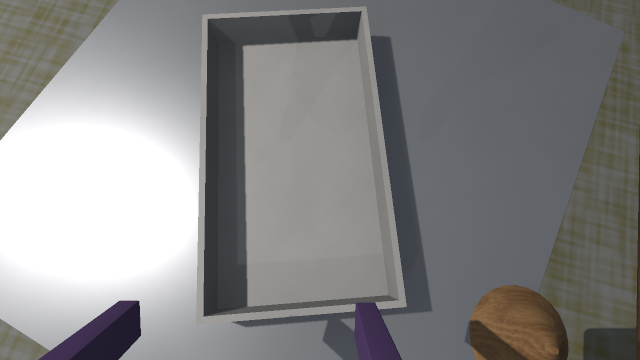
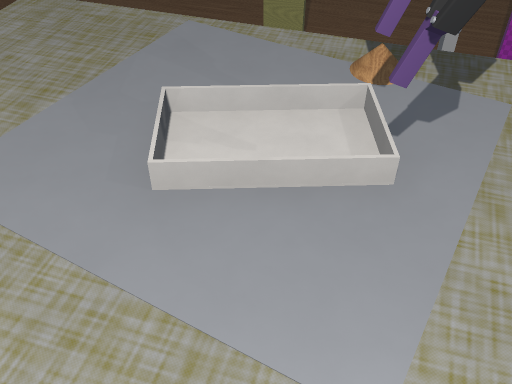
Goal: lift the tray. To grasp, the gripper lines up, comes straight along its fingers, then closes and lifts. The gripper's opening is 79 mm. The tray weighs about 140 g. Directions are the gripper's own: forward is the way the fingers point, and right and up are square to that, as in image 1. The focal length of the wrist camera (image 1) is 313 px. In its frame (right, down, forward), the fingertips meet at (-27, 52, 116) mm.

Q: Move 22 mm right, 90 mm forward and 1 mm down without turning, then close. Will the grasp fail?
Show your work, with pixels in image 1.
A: Open fingertips: (250, 246) and (370, 247)
Their height above the table: 16 mm
Way in: clear.
Between the pads: nothing. They close 12 mm short of it.
Answer: Yes

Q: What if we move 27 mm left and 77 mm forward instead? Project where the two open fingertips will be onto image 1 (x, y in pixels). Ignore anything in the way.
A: (166, 250) and (296, 251)

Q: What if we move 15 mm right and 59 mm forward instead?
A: (226, 261) and (368, 263)

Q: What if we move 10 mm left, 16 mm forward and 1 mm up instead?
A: (138, 296) and (327, 297)
